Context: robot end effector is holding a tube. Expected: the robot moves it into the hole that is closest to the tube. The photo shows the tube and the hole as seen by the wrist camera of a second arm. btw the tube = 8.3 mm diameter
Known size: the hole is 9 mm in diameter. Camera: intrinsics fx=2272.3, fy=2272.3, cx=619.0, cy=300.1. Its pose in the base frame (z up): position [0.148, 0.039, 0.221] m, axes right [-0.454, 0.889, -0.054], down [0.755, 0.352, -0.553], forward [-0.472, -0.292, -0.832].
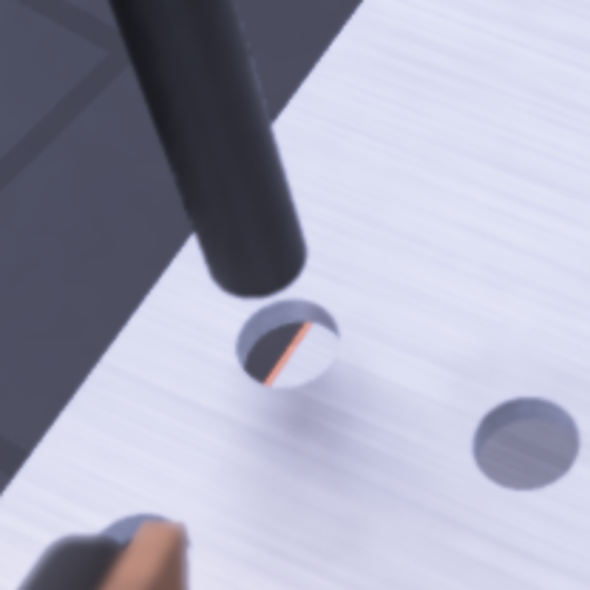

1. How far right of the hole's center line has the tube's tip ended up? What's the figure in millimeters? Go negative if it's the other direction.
-0.2

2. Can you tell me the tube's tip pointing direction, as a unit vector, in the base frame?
[-0.03, -0.02, -1.00]

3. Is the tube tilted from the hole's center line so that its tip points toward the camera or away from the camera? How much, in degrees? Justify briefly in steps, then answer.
If it were straight, the tube would be seen about 37° from end-on
It's seen about 35° from end-on
Its tail end leans 37 - 35 = 2° toward the camera, so its tip points away from the camera
Answer: Away, 2°

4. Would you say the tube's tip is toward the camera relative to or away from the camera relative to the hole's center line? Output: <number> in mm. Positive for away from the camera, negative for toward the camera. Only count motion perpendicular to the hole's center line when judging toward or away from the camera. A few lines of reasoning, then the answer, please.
Tip at [257, 256], hole at [287, 342]
Gap along the axis ≈ 10.7 mm
Pushed straight in, it lands at [280, 327]
Its miss has a component of 16.4 px away from the camera
Scale that way ≈ 9.62 px/mm
Offset = 16.4 / 9.62 = 1.7 mm
Answer: 1.7

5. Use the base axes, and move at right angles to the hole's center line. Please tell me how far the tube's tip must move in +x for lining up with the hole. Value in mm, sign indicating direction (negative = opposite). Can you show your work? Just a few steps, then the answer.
Move right ≈ 0.2 mm, along [-0.73, 0.69, 0.00]
Move away from the camera ≈ -1.7 mm, along [-0.69, -0.73, 0.00]
x: 0.2 × -0.73 + -1.7 × -0.69 = 1.0 mm
Answer: 1.0

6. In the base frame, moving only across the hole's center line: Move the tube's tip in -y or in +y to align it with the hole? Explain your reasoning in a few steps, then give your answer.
Move right ≈ 0.2 mm, along [-0.73, 0.69, 0.00]
Move away from the camera ≈ -1.7 mm, along [-0.69, -0.73, 0.00]
y: 0.2 × 0.69 + -1.7 × -0.73 = 1.4 mm
Answer: +y

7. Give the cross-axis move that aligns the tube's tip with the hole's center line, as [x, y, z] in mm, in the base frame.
[1.0, 1.4, 0.0]

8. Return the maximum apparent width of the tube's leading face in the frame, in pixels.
102 px

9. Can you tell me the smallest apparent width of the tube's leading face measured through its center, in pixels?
83 px

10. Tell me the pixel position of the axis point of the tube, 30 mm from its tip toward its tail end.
[181, 26]

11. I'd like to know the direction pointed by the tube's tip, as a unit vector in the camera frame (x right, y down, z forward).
[0.04, 0.52, 0.85]

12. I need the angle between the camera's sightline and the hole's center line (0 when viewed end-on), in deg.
34°

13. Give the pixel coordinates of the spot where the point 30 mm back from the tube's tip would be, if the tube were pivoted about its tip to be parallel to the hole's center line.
[178, 15]

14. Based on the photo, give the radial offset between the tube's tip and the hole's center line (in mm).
1.7 mm
